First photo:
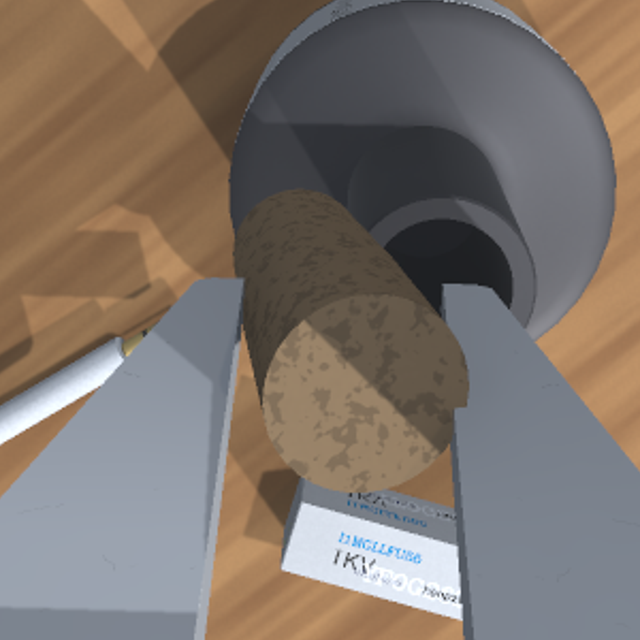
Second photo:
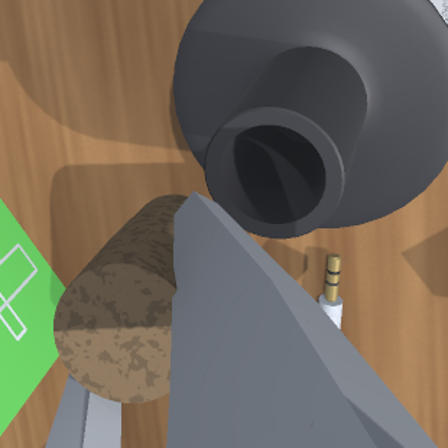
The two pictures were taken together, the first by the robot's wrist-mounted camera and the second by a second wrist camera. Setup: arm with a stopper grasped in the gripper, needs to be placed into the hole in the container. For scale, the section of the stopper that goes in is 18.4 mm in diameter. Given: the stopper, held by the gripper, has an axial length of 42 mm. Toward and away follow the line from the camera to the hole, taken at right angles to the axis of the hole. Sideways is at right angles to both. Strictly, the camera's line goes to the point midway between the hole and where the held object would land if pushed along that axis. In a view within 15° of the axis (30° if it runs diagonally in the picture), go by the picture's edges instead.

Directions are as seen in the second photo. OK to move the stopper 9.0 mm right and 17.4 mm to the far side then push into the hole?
Not yet. That move goes the wrong way. Tilt the stopper's rear end 2° left and 11° to the far side, pivoting on its leading end. Shift the stopper 9.0 mm right and 17.4 mm to the near side. Then slide it straight in.
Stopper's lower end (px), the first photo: [297, 251]
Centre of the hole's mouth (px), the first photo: [441, 288]
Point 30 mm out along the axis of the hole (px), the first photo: [460, 382]
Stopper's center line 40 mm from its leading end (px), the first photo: [363, 385]
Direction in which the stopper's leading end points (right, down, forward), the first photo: [-0.19, -0.17, 0.97]
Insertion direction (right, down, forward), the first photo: [0.01, -0.16, 0.99]
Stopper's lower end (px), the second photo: [175, 238]
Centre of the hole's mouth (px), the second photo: [272, 175]
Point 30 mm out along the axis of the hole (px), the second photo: [233, 252]
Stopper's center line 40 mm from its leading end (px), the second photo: [127, 328]
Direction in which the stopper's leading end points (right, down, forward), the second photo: [0.20, -0.16, 0.97]
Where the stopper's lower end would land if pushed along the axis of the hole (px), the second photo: [185, 223]
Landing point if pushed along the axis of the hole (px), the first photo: [299, 237]
